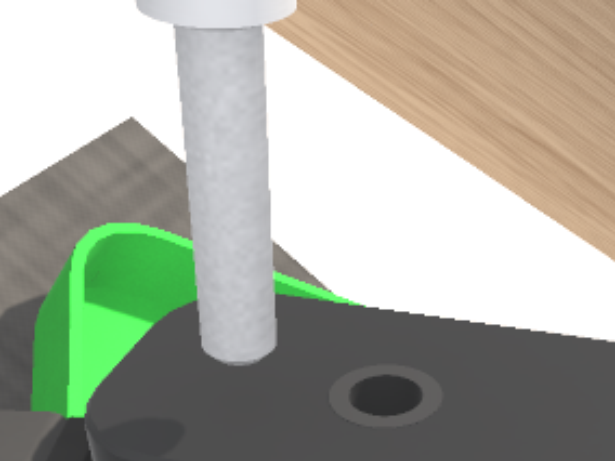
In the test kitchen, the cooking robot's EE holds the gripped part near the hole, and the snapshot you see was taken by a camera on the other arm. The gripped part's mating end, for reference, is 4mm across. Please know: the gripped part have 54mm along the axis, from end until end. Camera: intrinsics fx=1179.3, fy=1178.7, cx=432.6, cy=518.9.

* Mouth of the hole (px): (385, 395)
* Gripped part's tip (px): (239, 351)
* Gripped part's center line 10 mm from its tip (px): (228, 175)
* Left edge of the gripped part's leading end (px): (213, 352)
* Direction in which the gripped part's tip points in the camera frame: [-0.05, 0.77, 0.63]

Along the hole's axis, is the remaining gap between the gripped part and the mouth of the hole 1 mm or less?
No
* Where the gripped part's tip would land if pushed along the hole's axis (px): (245, 401)
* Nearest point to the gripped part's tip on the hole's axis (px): (384, 345)

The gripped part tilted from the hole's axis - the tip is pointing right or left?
Left

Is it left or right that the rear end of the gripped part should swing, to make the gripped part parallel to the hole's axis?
Left
